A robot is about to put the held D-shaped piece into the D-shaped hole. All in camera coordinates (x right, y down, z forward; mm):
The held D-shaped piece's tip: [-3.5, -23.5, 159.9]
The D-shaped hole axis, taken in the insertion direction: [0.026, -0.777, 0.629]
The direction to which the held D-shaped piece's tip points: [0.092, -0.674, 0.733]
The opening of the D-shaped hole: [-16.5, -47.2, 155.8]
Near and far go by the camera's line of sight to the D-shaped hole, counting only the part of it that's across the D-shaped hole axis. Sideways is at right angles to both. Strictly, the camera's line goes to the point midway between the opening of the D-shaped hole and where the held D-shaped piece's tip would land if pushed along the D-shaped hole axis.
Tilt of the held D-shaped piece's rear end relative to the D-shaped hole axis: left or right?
Left

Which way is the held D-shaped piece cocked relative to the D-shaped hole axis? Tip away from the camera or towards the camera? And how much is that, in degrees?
8° away

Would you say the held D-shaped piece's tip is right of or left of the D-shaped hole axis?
Right

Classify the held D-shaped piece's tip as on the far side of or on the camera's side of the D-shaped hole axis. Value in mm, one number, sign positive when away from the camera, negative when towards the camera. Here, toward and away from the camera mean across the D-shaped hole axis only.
16
